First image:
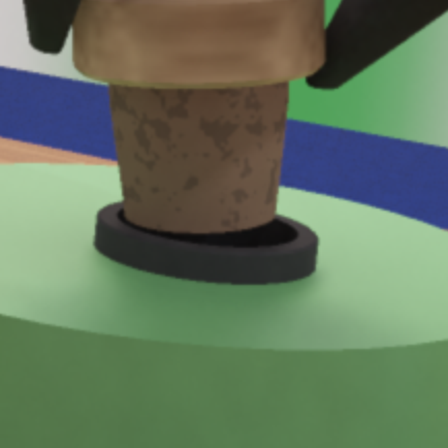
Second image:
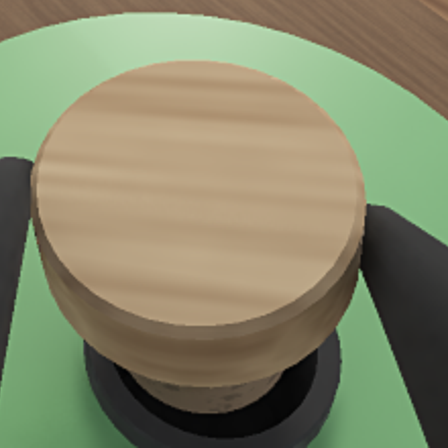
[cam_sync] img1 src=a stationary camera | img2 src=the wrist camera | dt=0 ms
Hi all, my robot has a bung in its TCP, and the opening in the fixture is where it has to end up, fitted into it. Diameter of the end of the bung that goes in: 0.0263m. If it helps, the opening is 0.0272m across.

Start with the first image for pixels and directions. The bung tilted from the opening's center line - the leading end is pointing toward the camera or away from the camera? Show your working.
If it were straight, the bung would be seen about 77° from end-on
It's seen about 76° from end-on
Its top leans 77 - 76 = 1° toward the camera, so its leading end points away from the camera
=> Away
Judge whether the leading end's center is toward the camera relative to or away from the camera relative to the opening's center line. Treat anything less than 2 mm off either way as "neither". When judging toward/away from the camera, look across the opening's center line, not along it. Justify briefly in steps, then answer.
The first image: leading end at (200, 213), opening at (207, 223)
The second image: leading end at (202, 330), opening at (210, 336)
Let g be the gap along the axis, d the offset away from the first image's camera, and s the offset to the right in the first image
s ≈ -1.2 mm
In the first image it looks 1.4 mm out along the axis: 0.97 g + 0.22 d = 1.4
In the second image it looks 0.5 mm out along the axis: 0.47 g + 0.88 d - 0.04 s = 0.5
Solving: g = 1.5 mm, d = -0.3 mm
=> neither
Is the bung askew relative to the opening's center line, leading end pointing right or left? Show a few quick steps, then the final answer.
Leading end at (200, 213)
30 mm back along its center line: (197, 13)
If it were straight, that would be at (220, 13)
The difference has a component of 23.4 px left
At about 6.86 px/mm, that's 23.4 / 6.86 = 3.4 mm
Its top leans asin(3.4 / 30) = 7° that way, so its leading end points right
=> Right
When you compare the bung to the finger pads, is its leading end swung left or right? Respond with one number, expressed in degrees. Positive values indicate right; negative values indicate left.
10
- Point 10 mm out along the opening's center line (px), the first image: (214, 157)
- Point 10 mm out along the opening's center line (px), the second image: (218, 299)
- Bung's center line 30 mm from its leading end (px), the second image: (193, 205)
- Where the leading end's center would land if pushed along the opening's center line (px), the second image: (201, 335)
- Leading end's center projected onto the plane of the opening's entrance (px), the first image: (199, 223)
